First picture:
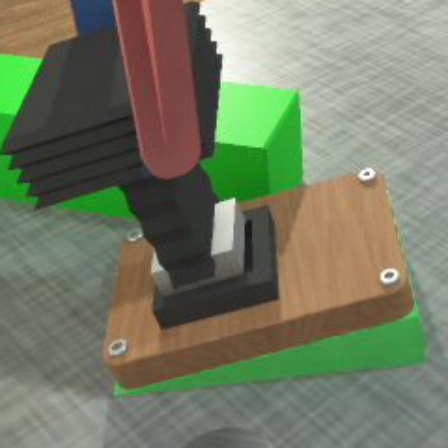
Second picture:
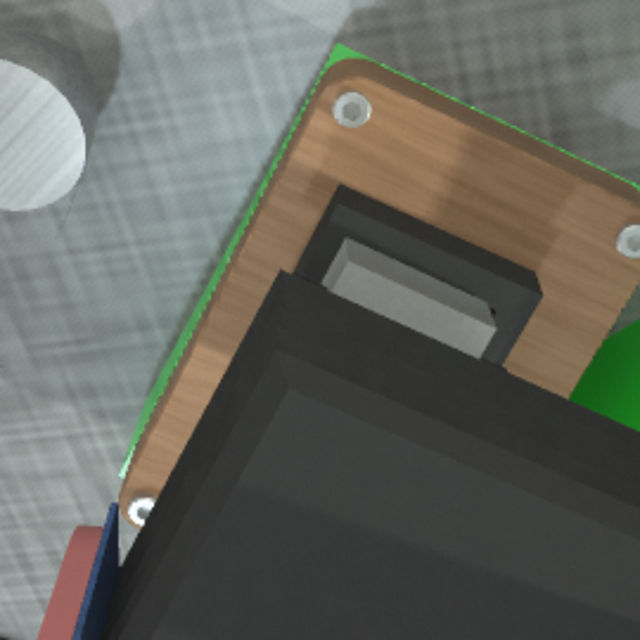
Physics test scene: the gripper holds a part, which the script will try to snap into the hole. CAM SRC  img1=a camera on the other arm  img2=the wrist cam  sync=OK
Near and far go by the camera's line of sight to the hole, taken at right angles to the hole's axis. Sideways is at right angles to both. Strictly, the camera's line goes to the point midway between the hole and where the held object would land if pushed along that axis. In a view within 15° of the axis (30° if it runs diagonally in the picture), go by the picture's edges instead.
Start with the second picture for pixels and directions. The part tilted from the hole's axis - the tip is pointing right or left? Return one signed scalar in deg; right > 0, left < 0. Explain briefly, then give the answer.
Tip at (379, 332)
50 mm back along its center line: (407, 527)
If it were straight, that would be at (386, 544)
The difference has a component of 21.4 px right
At about 8.32 px/mm, that's 21.4 / 8.32 = 2.6 mm
Its rear end leans asin(2.6 / 50) = 3° that way, so its tip points left
So: -3
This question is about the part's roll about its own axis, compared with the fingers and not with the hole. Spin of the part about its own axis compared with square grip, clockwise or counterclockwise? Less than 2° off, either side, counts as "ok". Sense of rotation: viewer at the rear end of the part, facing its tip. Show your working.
Across its tip, its midline runs from (312, 302) to (445, 362)
Square in the fingers, that would run from (304, 328) to (453, 337)
So it's rolled about 22° clockwise
So: Clockwise
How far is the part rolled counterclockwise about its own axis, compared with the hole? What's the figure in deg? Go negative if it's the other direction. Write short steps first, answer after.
Across its tip, its midline runs from (312, 302) to (445, 362)
Matched to the hole, that would run from (312, 304) to (445, 360)
So it's rolled about 1° clockwise
So: -1
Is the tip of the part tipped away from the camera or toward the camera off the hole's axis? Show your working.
Tip at (379, 332)
50 mm back along its center line: (407, 527)
If it were straight, that would be at (386, 544)
The difference has a component of 15.7 px toward the camera
At about 6.99 px/mm, that's 15.7 / 6.99 = 2.2 mm
Its rear end leans asin(2.2 / 50) = 3° that way, so its tip points away from the camera
So: Away
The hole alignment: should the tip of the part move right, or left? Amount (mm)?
1.7 mm right
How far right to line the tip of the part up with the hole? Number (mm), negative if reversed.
1.7
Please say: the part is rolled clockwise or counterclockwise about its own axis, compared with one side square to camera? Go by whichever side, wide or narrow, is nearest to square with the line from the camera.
Clockwise
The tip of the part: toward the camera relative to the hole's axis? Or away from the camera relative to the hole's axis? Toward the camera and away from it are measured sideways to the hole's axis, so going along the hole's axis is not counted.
Toward
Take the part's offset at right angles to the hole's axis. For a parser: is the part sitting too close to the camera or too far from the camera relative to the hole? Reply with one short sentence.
It is too close to the camera.
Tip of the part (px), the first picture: (207, 258)
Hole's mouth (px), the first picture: (213, 254)
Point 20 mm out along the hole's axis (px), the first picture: (192, 207)
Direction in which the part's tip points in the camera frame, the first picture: [0.26, 0.81, 0.52]
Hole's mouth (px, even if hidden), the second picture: (390, 343)
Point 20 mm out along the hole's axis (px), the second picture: (394, 413)
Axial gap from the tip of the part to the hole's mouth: 1.2 mm
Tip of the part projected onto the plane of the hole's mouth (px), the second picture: (379, 329)
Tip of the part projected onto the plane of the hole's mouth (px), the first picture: (208, 261)
